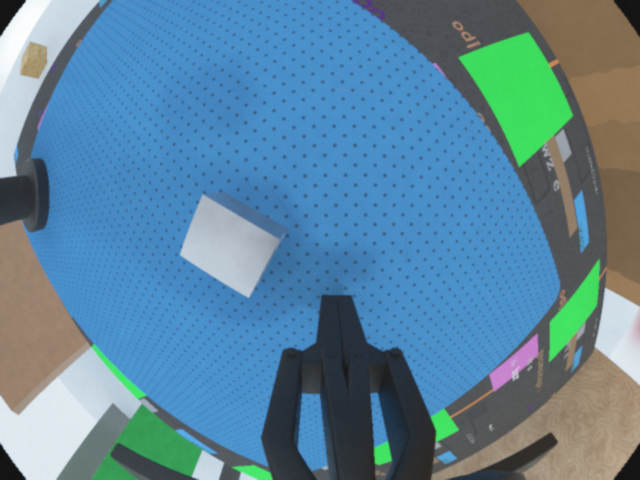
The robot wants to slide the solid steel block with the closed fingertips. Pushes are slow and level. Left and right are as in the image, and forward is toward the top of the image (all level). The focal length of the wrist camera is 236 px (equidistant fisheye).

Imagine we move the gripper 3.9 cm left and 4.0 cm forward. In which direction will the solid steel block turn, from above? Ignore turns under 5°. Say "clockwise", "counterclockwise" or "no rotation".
counterclockwise
